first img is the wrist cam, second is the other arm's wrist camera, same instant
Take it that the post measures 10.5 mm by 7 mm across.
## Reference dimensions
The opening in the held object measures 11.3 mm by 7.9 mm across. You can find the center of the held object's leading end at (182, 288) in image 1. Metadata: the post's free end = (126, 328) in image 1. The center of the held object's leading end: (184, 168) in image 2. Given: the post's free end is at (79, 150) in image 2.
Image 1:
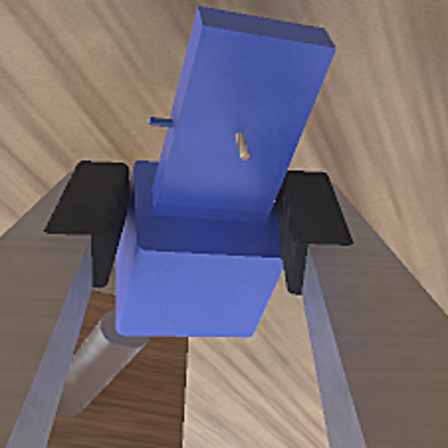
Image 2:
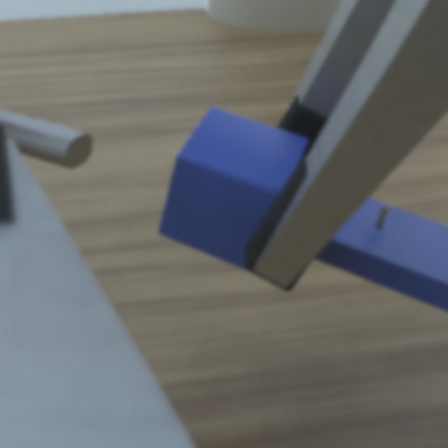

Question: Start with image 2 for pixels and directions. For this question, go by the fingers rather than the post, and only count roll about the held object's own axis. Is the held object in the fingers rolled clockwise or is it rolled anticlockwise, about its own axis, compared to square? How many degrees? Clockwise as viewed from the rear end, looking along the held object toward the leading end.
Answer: 9° anticlockwise
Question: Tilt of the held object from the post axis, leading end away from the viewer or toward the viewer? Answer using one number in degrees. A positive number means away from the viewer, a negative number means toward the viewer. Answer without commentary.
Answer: -16
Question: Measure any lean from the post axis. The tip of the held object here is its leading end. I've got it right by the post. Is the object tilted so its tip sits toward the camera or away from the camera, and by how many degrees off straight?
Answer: Tip toward the camera, 16°
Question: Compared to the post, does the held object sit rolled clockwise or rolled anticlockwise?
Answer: Anticlockwise
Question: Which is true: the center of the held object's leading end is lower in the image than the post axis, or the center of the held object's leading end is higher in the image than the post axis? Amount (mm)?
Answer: 2.5 mm higher
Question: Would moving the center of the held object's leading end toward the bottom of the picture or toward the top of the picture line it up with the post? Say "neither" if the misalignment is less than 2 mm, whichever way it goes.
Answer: Down
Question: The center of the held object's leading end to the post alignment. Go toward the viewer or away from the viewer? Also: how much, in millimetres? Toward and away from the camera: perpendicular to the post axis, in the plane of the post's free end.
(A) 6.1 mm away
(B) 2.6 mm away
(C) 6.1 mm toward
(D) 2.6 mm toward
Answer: B
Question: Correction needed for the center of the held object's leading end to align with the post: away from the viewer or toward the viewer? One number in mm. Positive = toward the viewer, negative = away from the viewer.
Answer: -2.6
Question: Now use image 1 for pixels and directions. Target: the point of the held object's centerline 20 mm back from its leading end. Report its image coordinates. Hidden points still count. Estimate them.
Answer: (210, 201)
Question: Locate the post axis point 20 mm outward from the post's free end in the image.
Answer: (164, 283)
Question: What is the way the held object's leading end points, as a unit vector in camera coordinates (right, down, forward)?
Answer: [-0.26, 0.80, 0.54]
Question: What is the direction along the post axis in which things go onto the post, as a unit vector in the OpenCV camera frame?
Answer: [-0.46, 0.62, 0.64]
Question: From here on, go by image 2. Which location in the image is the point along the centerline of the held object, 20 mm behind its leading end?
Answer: (289, 207)
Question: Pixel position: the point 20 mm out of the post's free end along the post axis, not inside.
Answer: (161, 175)
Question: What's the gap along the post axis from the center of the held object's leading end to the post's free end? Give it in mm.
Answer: 25.6 mm
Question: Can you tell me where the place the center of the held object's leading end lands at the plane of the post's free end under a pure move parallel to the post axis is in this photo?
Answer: (76, 137)
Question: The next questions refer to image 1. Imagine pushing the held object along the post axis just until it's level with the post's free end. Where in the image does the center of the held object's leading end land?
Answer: (129, 346)
